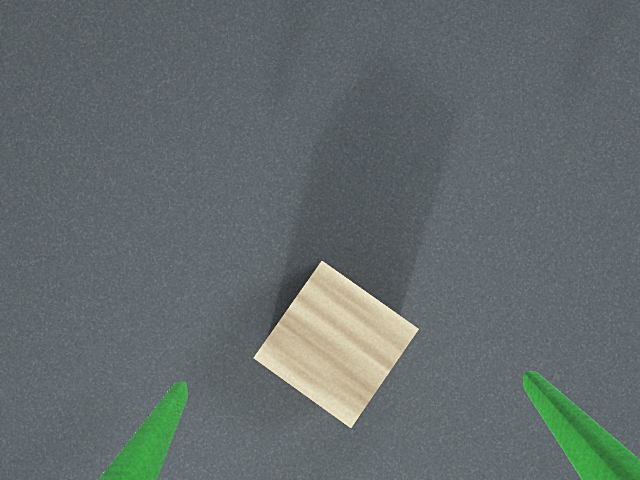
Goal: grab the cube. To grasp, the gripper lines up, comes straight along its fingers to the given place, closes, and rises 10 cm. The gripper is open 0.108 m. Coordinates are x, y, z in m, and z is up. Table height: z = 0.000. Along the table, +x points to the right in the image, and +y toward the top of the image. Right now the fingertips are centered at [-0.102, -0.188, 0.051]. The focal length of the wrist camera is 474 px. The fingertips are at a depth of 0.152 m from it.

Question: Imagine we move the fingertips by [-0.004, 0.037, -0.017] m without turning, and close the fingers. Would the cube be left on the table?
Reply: Yes

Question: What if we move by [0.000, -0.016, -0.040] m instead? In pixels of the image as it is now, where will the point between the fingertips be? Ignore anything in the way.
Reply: [347, 401]

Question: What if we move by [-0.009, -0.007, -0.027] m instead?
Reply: [326, 385]

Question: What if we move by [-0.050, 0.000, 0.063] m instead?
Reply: [113, 465]

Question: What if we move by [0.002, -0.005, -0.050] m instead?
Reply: [351, 368]

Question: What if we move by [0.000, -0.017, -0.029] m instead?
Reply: [349, 411]
